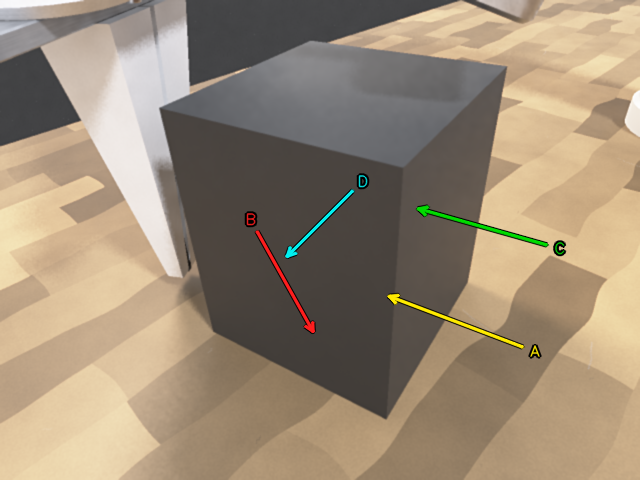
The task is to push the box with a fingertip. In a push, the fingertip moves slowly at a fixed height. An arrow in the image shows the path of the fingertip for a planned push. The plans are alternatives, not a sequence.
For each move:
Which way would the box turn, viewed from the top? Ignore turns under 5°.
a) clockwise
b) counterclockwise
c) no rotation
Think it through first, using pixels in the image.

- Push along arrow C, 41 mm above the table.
Center of mass: (345, 212)
Path: (546, 244) to (418, 208)
Looking along the push, its line passes 30 mm right of the center of mass.
Pushing on the right turns it counterclockwise.
Answer: b

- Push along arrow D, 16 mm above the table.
Center of mass: (345, 212)
Path: (352, 191) to (287, 256)
Looking along the push, its line passes 31 mm right of the center of mass.
Pushing on the right turns it counterclockwise.
Answer: b
